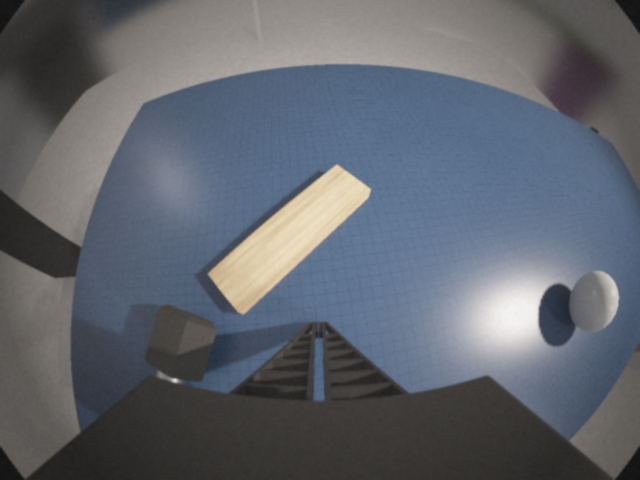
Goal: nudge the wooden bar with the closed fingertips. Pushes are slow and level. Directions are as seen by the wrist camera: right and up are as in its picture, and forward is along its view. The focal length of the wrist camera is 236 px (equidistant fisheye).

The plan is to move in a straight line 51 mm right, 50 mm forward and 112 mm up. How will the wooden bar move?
It slides along with almost no turn.

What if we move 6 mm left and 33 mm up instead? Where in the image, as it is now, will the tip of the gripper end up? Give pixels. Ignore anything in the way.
(309, 278)
